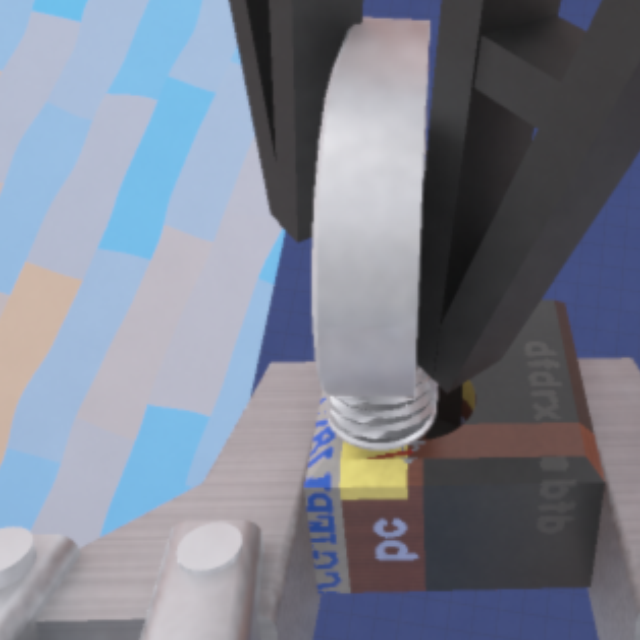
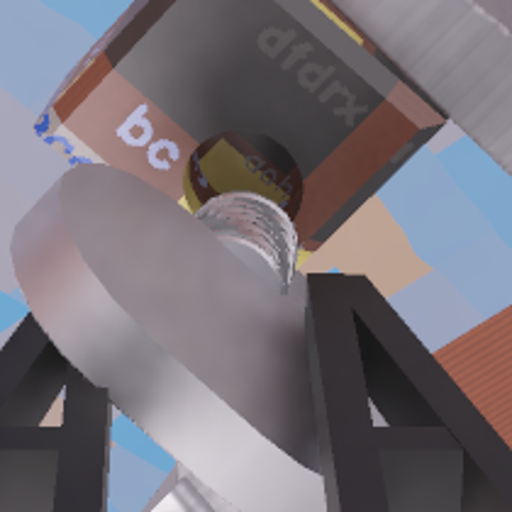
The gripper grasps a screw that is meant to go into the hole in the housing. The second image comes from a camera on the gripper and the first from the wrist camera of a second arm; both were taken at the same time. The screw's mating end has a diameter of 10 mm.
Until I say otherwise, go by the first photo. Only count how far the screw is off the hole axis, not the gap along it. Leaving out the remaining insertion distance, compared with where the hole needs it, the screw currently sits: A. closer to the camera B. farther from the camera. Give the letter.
A
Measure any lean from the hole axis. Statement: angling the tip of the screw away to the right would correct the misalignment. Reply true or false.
true
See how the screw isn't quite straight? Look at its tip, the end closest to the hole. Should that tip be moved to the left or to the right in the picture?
Right
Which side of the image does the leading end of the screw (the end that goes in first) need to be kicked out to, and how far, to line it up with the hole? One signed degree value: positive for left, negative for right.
-3°
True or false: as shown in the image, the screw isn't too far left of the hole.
False
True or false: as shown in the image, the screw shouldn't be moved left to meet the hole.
True
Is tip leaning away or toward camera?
toward
